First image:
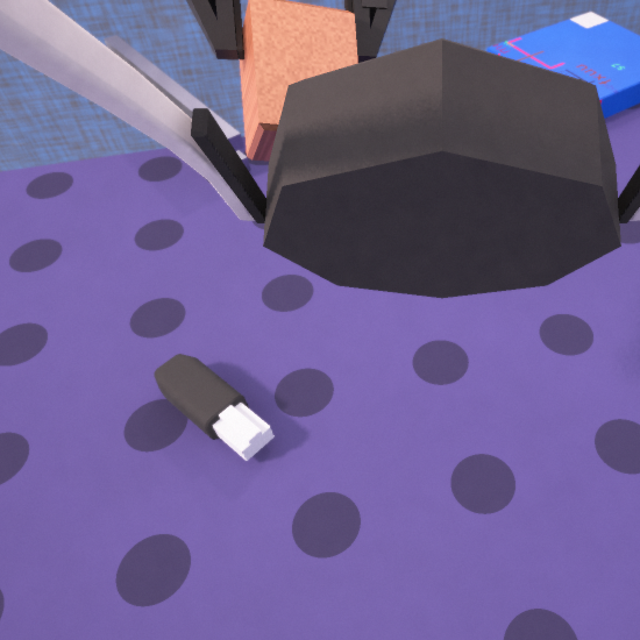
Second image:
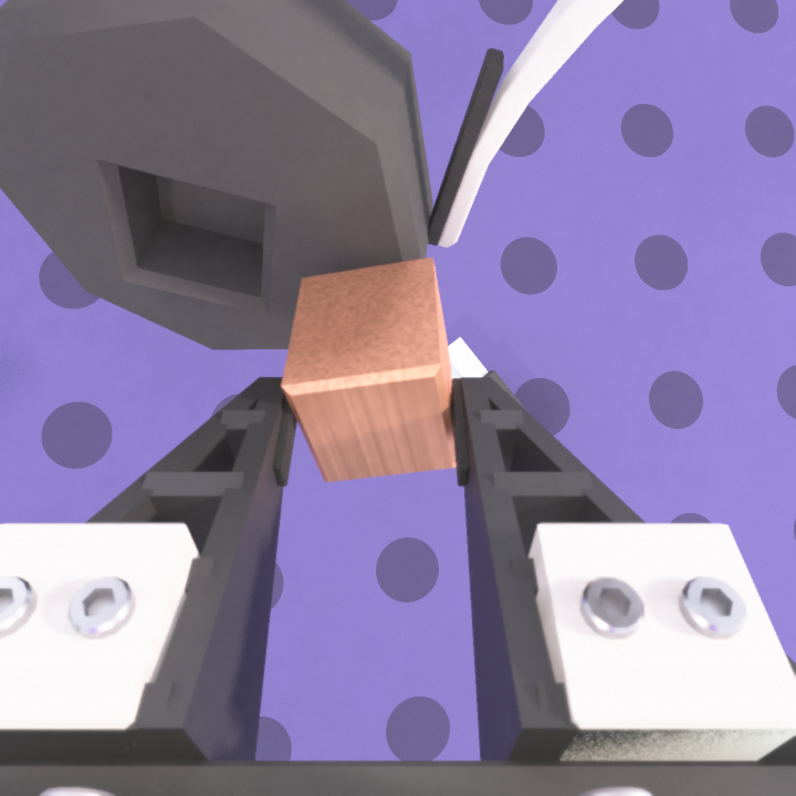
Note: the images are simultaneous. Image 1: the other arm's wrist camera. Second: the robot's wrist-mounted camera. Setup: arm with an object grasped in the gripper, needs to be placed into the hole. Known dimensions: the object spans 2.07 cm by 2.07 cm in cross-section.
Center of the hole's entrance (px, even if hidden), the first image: (453, 164)
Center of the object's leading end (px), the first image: (302, 149)
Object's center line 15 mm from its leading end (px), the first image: (297, 79)
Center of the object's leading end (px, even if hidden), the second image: (380, 316)
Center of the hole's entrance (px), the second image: (192, 246)
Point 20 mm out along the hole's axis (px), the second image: (150, 342)
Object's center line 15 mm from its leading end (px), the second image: (378, 378)
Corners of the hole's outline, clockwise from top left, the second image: (112, 173), (262, 212), (258, 305), (133, 276)
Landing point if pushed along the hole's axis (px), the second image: (383, 298)
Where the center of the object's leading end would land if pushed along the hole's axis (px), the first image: (301, 166)

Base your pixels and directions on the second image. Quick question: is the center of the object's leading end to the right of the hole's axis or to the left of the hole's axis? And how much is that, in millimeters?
32.1 mm right

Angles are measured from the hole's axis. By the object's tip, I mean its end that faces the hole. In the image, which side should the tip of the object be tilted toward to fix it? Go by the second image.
Right

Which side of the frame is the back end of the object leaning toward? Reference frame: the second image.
Right

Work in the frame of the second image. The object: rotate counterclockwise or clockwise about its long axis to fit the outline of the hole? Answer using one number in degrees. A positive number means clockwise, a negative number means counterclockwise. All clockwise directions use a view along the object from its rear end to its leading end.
24

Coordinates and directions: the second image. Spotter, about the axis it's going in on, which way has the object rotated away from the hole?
Counterclockwise

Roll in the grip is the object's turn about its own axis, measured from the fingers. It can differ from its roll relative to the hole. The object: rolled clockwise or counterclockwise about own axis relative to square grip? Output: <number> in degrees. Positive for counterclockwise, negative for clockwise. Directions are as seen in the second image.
11

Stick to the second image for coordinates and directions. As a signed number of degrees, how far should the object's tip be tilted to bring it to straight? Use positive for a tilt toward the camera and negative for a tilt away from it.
+13°

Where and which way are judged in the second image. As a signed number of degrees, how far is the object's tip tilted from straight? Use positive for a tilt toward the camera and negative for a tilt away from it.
-13°
